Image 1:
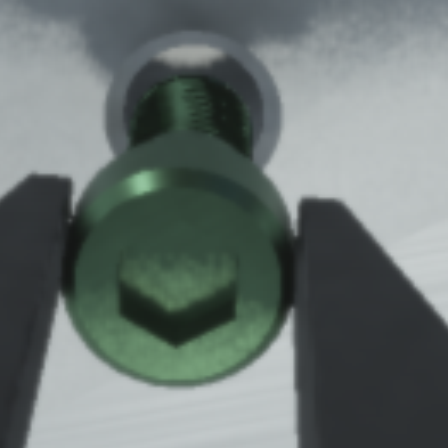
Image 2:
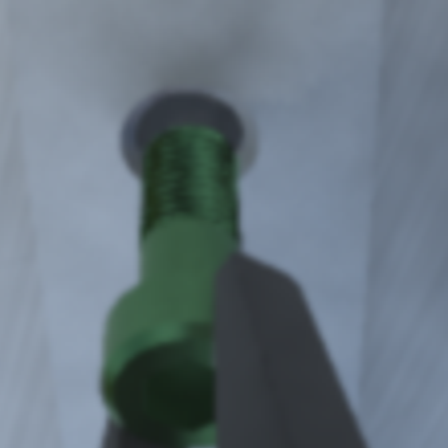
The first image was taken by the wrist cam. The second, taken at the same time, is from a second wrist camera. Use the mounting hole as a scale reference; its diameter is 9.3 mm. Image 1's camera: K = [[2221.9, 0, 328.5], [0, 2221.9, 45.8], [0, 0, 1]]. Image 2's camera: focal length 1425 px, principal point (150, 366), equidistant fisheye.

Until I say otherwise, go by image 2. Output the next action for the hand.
It's lined up and straight, so slide it straight in.
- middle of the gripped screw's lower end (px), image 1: (192, 130)
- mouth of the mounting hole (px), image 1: (193, 117)
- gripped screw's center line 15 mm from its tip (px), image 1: (185, 208)
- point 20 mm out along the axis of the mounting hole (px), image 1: (183, 221)
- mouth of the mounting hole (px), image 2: (189, 143)
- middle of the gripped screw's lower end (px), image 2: (189, 162)
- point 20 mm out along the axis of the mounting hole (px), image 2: (190, 302)
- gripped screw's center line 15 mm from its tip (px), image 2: (190, 281)
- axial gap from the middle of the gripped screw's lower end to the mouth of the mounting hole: 3 mm
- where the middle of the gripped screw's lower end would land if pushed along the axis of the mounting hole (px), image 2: (189, 143)
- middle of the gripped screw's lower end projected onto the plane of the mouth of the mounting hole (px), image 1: (193, 117)
